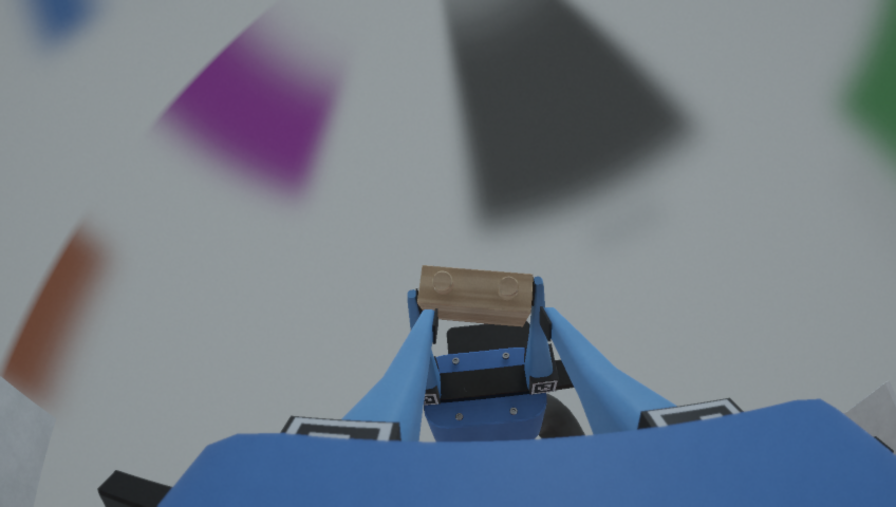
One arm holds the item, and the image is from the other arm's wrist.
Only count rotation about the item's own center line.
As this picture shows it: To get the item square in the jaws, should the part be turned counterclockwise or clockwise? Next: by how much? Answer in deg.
Counterclockwise, 11°
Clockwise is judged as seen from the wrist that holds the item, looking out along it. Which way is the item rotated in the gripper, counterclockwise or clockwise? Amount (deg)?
Counterclockwise, 11°
